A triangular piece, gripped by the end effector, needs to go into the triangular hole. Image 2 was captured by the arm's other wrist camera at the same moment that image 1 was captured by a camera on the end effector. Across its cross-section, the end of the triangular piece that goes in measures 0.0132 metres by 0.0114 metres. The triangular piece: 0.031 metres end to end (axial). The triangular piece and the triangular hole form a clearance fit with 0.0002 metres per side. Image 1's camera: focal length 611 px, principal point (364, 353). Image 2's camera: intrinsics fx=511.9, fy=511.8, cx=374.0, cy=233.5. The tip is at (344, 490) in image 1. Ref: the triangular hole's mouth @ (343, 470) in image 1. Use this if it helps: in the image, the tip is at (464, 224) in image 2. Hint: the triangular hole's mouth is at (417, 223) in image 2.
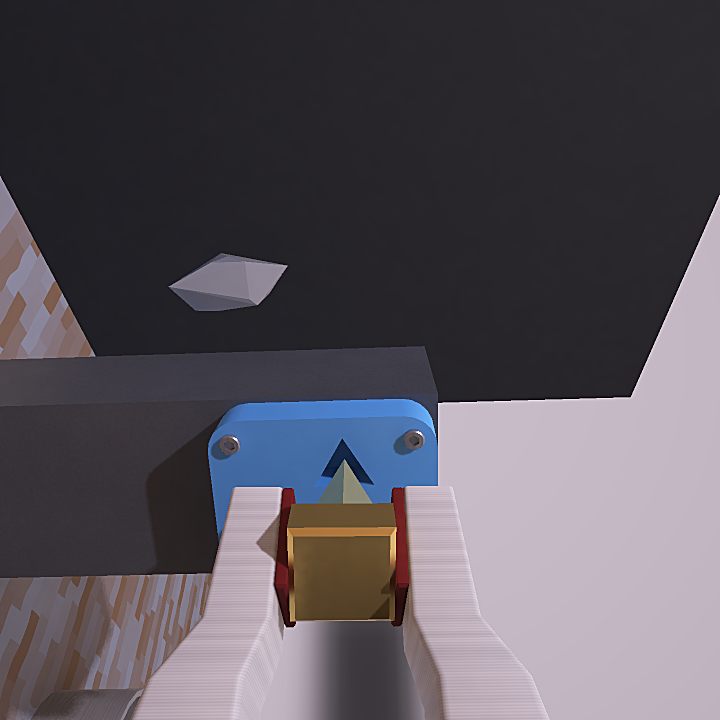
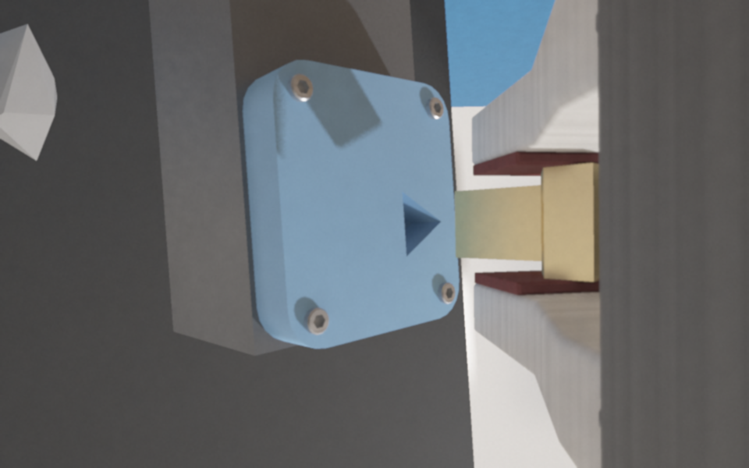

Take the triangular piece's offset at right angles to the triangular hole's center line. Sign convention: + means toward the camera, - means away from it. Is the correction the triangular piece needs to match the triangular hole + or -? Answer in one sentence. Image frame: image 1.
The correction is -.
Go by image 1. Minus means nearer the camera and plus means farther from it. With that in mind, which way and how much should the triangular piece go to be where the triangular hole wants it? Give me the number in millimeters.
+1.4 mm
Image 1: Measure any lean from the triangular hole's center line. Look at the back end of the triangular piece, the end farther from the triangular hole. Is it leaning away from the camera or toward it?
Toward it
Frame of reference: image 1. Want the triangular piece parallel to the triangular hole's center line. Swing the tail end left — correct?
yes
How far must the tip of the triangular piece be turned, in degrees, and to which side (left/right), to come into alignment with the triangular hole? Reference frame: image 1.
2 degrees, right
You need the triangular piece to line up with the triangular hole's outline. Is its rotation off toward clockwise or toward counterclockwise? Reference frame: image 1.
It's off toward clockwise.
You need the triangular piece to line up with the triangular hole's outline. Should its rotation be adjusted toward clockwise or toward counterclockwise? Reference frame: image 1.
It should be adjusted toward counterclockwise.
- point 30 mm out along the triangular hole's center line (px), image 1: (336, 546)
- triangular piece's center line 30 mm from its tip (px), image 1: (342, 576)
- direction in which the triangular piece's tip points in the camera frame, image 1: [-0.02, -0.25, 0.97]
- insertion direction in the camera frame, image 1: [0.02, -0.29, 0.96]
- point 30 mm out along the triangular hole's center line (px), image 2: (542, 215)
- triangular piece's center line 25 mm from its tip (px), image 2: (587, 222)
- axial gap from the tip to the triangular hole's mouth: 11.9 mm
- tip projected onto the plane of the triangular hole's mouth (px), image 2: (421, 226)
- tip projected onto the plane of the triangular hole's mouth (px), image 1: (347, 464)
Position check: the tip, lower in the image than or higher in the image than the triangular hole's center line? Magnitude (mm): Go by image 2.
lower, 0.8 mm
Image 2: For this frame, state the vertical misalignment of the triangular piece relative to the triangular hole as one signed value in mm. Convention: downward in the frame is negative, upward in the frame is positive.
-0.8 mm
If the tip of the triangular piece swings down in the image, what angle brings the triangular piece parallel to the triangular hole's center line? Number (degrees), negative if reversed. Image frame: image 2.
+2
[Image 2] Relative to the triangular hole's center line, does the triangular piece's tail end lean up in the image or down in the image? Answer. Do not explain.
down
